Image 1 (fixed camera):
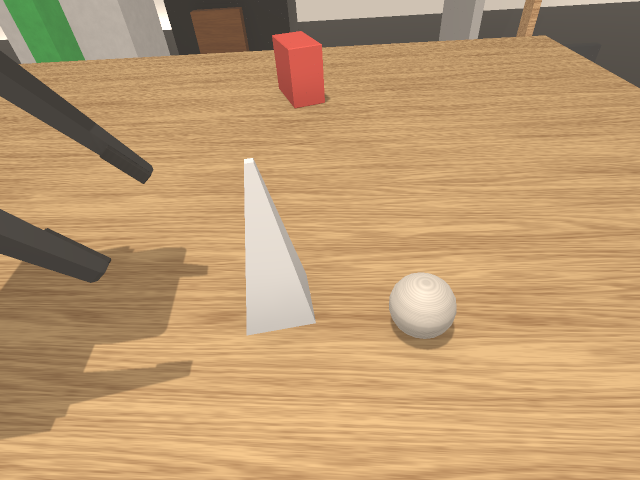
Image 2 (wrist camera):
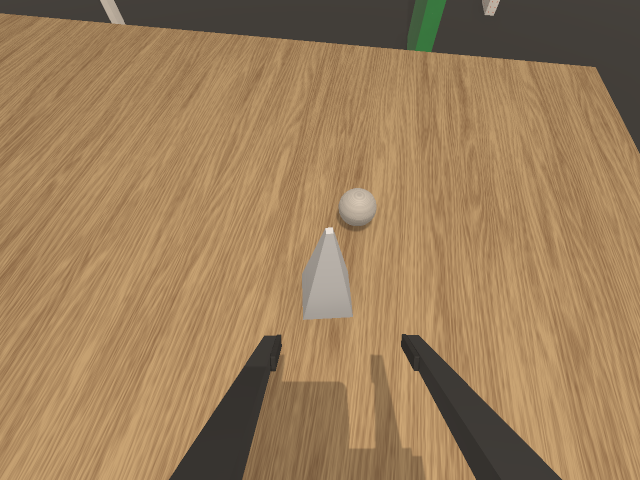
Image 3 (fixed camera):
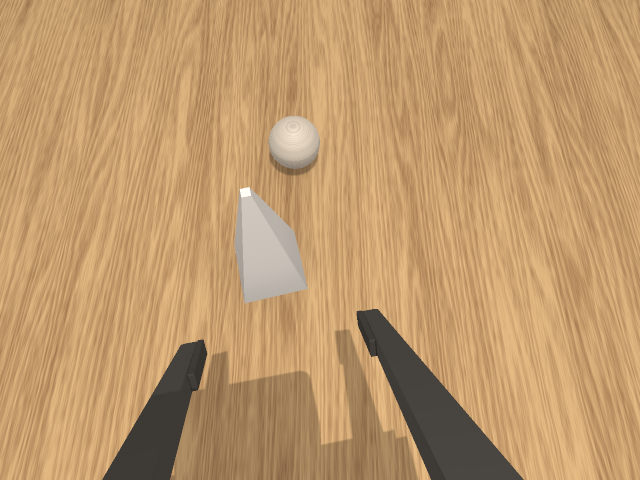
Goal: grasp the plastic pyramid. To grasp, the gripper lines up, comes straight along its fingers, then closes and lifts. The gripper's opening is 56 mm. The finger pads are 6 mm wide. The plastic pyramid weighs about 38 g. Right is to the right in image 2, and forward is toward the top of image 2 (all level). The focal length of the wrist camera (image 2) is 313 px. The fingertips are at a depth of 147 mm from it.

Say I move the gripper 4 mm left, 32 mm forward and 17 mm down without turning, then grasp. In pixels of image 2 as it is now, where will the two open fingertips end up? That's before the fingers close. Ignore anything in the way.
(281, 290) and (379, 290)

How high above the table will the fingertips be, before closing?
55 mm

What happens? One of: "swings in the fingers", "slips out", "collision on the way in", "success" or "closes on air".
closes on air
